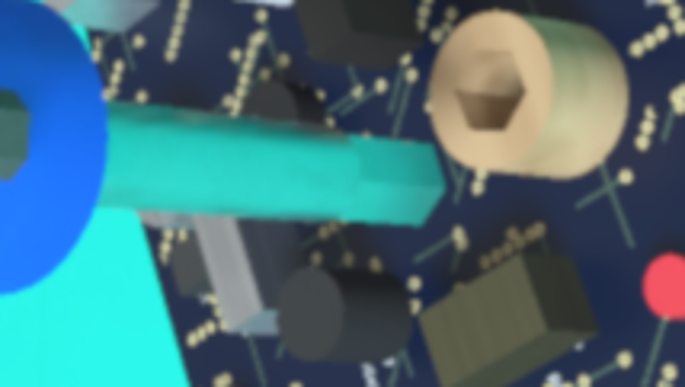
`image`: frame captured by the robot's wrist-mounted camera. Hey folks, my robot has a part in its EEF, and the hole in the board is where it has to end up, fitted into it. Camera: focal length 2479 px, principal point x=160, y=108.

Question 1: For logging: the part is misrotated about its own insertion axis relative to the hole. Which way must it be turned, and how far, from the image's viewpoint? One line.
counterclockwise 5 degrees

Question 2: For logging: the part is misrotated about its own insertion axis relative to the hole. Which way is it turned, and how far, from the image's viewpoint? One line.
clockwise 5 degrees

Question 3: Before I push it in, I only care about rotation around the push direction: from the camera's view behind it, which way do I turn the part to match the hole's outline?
Counterclockwise

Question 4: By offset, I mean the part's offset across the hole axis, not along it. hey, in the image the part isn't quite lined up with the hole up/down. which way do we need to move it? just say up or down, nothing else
up

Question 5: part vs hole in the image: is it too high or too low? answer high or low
low

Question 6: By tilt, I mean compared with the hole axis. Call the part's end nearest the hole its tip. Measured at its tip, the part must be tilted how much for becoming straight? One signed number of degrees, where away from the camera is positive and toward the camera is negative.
-6°

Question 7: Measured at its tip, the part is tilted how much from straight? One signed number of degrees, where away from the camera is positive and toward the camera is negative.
+6°

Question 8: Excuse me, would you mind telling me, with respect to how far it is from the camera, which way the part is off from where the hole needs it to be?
Too near the camera
